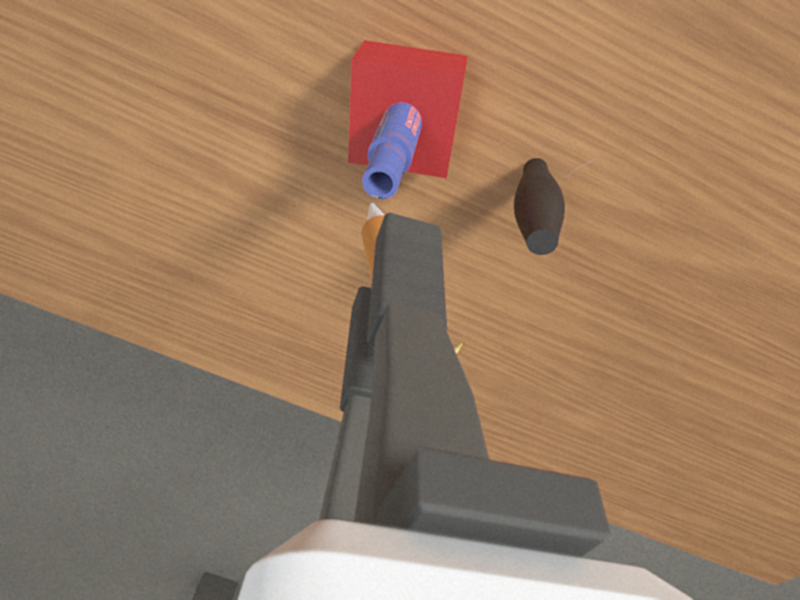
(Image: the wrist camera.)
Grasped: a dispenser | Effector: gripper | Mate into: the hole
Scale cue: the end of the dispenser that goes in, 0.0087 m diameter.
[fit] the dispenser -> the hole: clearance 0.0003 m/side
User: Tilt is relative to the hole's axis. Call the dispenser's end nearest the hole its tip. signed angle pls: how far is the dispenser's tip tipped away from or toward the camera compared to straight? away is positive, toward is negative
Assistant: +13°
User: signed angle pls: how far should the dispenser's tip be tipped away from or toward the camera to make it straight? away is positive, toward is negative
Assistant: -13°
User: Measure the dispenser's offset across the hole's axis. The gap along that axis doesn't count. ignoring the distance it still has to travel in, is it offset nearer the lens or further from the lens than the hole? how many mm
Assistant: nearer the lens, 1 mm
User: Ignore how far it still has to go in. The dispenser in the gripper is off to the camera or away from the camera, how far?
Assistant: To the camera, 1 mm.
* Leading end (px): (372, 205)
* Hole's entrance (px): (380, 183)
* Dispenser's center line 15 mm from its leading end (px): (378, 225)
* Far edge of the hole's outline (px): (376, 193)
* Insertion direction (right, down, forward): [0.15, -0.65, 0.75]
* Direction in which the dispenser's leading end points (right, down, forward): [-0.17, -0.54, 0.83]
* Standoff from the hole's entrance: 0.017 m
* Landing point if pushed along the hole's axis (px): (381, 180)
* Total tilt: 19 degrees
